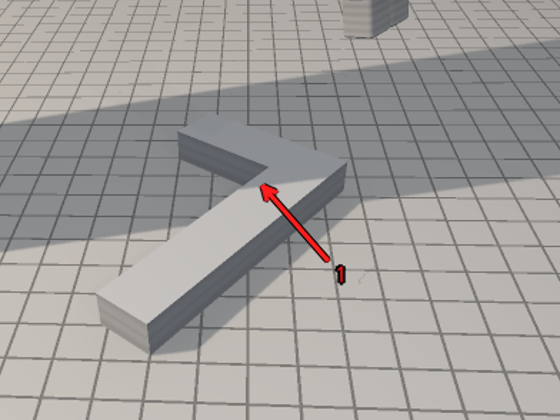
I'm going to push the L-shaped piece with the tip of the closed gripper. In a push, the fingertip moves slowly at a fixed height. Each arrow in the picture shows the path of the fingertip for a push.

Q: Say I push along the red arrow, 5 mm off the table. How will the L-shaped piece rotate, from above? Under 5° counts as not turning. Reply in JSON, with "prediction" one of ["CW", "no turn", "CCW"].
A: {"prediction": "CCW"}
